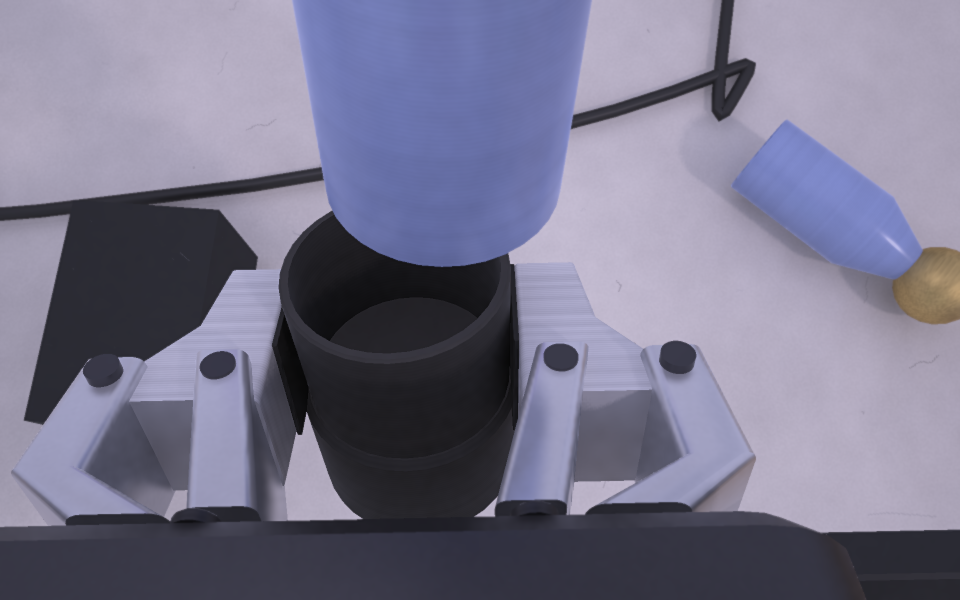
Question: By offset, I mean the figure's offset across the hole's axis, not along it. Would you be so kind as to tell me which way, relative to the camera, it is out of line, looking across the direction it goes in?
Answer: Toward the camera

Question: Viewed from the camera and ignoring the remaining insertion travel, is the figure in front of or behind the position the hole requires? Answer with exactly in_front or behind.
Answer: in_front

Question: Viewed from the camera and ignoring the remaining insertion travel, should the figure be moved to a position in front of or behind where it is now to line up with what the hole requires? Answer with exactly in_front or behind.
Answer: behind

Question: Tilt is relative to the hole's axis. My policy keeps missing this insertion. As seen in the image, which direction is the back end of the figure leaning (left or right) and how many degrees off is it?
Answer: Right, 3 degrees

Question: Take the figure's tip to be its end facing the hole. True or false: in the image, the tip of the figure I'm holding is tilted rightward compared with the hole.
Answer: False

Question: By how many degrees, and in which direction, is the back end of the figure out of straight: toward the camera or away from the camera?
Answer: 5°, toward the camera

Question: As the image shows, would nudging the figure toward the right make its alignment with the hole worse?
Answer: Yes

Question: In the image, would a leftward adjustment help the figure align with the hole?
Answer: Yes
